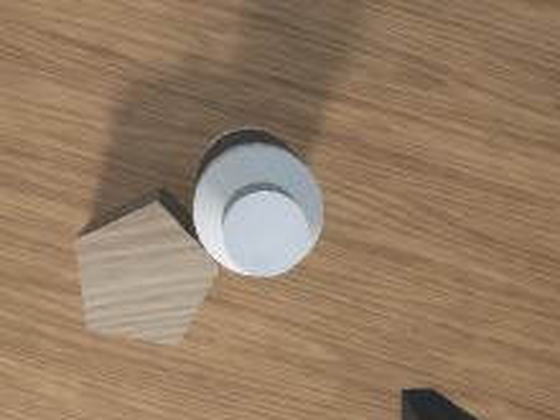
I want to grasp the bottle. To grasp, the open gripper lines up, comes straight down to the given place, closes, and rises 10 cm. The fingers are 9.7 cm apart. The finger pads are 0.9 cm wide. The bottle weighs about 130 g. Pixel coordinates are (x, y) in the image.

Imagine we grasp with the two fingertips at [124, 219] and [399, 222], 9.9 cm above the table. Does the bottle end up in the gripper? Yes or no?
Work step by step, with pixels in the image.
Way in: clear.
The fingers overlap it by 2.1 cm from their tips.
Width at the pads: 2.9 cm
Once gripped, the pads press on it about 30° from head-on.
Weight: about 130 g
Center of mass: [253, 195], 0.0 cm horizontally from the middle of where it's gripped
The pads can hold that.
Answer: Yes
